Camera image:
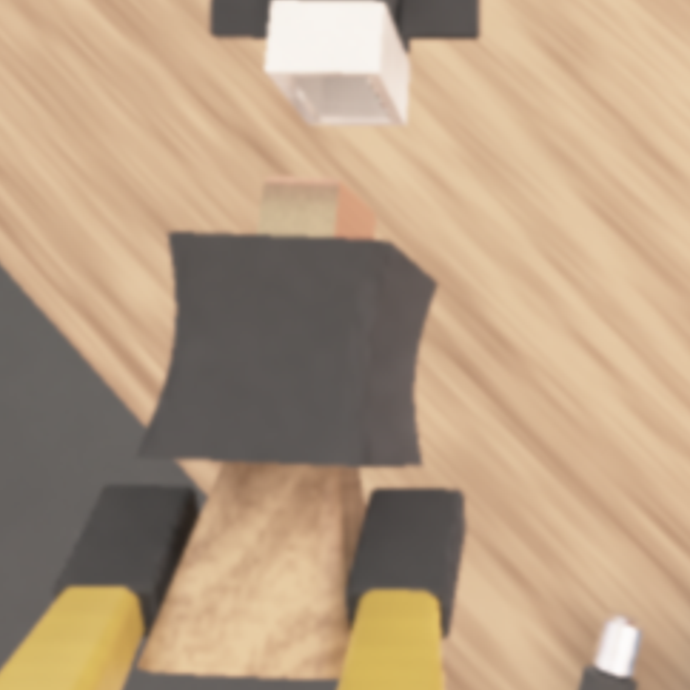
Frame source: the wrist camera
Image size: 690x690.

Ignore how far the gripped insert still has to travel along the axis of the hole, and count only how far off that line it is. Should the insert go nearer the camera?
No

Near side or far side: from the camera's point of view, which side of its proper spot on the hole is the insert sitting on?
Near side

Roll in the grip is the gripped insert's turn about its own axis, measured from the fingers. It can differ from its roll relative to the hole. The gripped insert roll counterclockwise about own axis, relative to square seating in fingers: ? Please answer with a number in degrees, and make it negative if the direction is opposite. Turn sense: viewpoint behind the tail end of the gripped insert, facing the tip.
0.0

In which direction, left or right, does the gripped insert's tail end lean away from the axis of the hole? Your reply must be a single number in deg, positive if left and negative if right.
1.7

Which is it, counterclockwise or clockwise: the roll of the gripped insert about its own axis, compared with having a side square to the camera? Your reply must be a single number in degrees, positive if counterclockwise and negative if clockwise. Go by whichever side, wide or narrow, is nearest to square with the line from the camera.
13.8

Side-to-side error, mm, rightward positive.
-1.1 mm
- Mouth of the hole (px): (340,100)
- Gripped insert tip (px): (324,195)
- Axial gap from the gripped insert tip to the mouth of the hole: 13.9 mm
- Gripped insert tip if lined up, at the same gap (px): (332,205)
